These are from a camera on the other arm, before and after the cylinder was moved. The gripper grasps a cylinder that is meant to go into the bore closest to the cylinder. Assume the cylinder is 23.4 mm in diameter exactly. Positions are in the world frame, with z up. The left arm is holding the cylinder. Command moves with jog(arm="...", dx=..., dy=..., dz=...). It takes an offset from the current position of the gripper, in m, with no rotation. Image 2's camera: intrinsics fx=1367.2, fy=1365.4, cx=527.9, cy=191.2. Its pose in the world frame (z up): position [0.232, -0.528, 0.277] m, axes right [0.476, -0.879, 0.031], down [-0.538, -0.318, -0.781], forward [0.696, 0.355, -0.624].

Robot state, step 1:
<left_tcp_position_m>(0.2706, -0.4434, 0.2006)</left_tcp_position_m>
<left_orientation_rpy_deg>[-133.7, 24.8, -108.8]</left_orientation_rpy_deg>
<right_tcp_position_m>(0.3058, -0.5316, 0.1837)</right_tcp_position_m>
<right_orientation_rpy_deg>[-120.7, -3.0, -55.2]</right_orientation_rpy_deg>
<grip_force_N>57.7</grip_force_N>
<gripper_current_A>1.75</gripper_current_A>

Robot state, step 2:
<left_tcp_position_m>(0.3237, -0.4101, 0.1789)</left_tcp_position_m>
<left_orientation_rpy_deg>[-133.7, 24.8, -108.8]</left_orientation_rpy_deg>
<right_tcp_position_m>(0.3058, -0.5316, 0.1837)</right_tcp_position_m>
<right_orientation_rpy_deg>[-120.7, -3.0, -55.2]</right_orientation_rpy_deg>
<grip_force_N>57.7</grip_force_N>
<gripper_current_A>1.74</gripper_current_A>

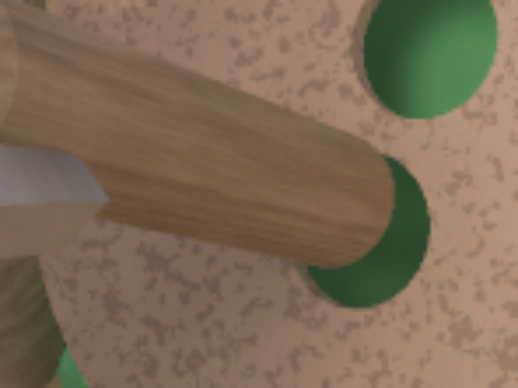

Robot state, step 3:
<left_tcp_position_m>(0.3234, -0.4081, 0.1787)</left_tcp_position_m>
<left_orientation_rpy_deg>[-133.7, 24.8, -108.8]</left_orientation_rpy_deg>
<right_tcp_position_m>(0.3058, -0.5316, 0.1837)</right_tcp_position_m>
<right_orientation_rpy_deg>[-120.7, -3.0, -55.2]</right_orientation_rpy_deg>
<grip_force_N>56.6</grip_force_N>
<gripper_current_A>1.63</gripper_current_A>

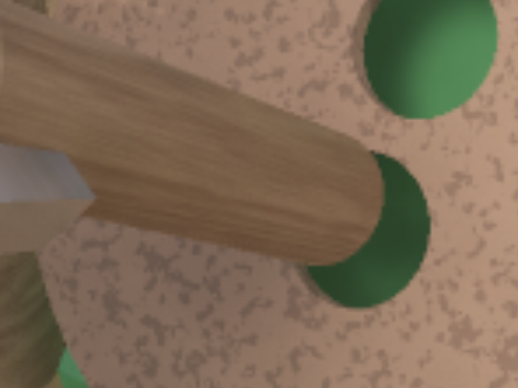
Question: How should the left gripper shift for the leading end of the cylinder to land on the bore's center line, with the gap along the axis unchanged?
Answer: jog(arm="left", dx=-0.0026, dy=-0.0013, dz=-0.0031)
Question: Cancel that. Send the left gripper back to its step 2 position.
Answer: jog(arm="left", dx=0.0003, dy=-0.0020, dz=0.0002)
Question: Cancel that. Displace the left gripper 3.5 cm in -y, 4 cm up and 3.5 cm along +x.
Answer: jog(arm="left", dx=0.0350, dy=-0.0350, dz=0.0400)
